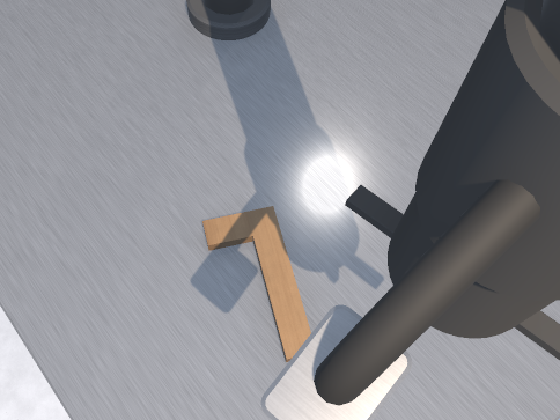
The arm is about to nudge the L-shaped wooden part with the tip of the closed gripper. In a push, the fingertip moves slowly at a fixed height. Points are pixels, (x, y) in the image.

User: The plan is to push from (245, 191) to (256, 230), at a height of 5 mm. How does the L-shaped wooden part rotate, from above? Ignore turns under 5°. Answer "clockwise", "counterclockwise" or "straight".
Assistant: straight
